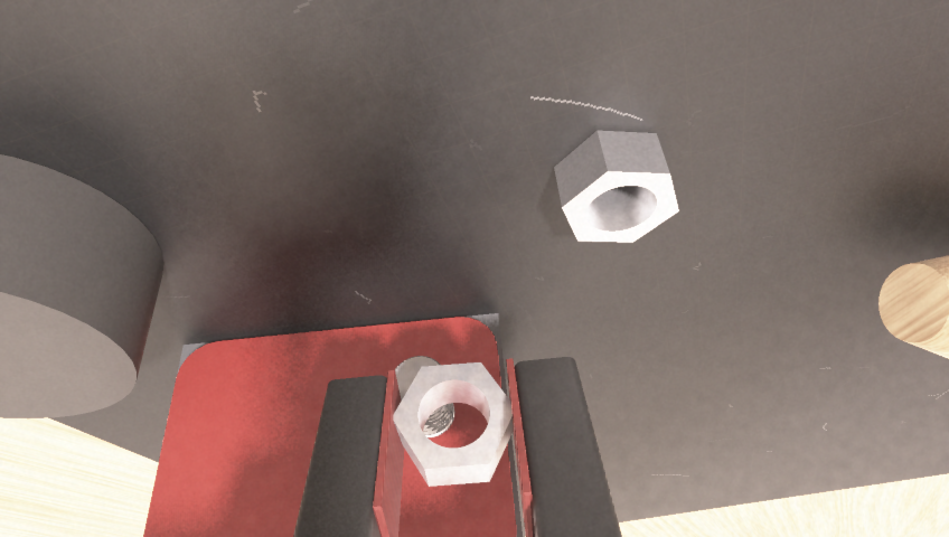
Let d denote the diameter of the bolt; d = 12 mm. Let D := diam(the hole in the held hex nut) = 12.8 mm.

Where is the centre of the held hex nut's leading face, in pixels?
[456, 433]

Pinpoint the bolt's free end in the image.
[418, 380]

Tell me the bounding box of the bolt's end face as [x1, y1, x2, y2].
[390, 355, 445, 406]

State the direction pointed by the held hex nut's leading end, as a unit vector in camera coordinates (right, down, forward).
[0.02, 0.58, 0.82]

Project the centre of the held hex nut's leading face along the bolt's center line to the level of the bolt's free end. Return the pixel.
[457, 438]

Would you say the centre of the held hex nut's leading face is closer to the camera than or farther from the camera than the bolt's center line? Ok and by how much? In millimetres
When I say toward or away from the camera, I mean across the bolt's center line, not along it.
Closer, 14.4 mm

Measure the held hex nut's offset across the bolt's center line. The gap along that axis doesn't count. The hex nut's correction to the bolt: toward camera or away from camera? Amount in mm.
Away from camera, 14.4 mm.

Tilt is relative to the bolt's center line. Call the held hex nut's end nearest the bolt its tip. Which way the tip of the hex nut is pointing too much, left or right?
It points too much to the left.

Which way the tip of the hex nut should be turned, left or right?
It should be turned to the right.
